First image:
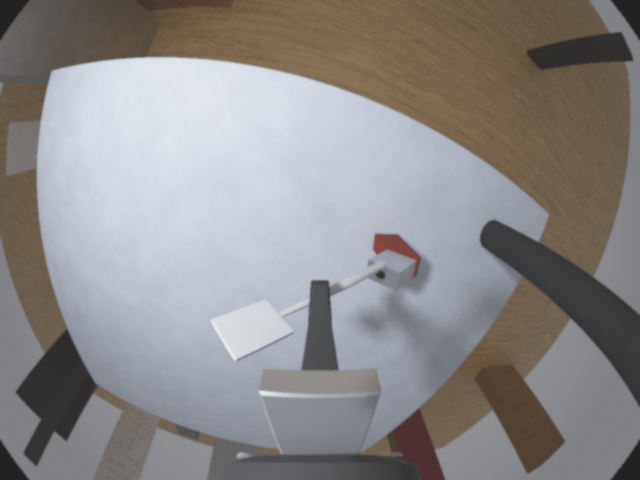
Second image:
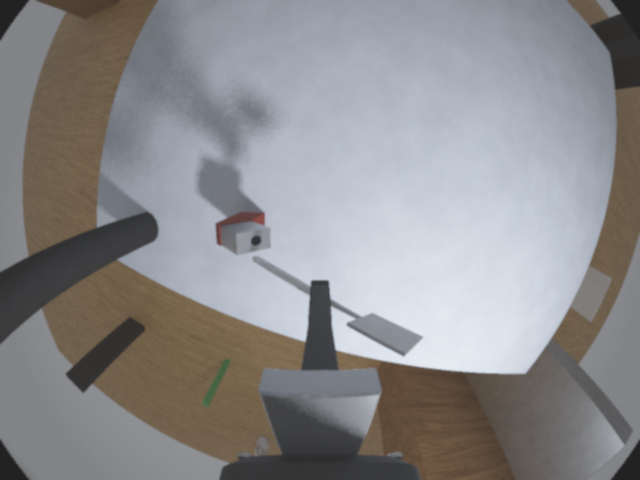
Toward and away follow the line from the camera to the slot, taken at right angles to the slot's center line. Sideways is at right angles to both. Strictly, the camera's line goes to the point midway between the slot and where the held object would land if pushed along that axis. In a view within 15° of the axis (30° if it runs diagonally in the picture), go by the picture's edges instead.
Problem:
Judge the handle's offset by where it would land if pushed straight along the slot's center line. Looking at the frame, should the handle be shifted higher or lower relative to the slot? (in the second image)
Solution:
Higher
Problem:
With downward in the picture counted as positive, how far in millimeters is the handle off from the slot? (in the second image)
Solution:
+15.8 mm
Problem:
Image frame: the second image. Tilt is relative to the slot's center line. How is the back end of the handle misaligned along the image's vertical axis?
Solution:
Tilted down
